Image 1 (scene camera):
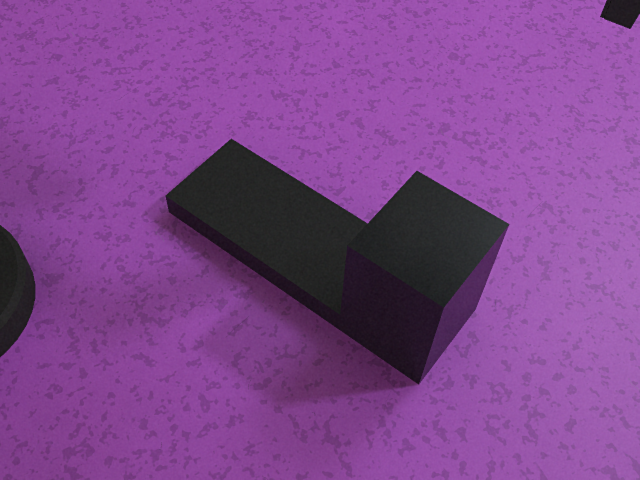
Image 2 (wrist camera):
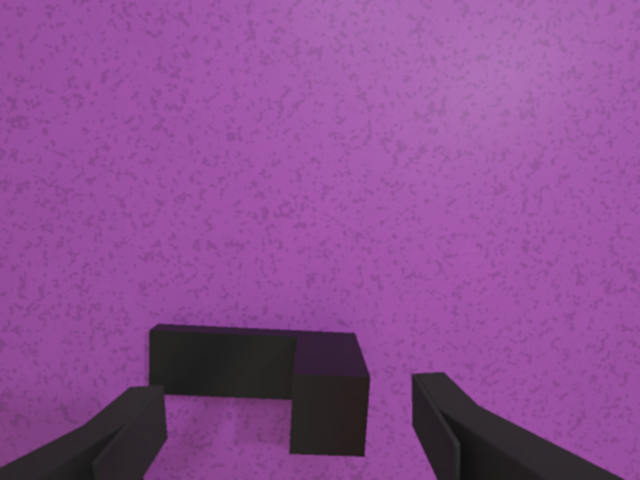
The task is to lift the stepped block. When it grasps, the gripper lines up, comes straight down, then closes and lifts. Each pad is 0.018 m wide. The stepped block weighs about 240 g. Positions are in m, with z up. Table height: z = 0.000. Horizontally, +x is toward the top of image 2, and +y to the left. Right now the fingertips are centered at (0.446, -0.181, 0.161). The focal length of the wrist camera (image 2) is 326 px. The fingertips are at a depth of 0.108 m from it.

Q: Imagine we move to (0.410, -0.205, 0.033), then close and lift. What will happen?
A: It's held firmly, and lifts cleanly.

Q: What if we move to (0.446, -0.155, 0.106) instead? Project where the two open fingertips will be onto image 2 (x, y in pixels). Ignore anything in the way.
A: (164, 343) and (327, 336)

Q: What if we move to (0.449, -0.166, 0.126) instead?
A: (167, 354) and (353, 346)

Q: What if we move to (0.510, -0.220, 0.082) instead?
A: (296, 212) and (440, 207)

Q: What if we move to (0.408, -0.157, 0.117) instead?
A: (160, 430) and (331, 421)

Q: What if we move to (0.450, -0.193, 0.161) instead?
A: (202, 398) and (447, 387)

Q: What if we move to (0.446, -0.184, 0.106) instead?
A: (222, 343) and (384, 336)
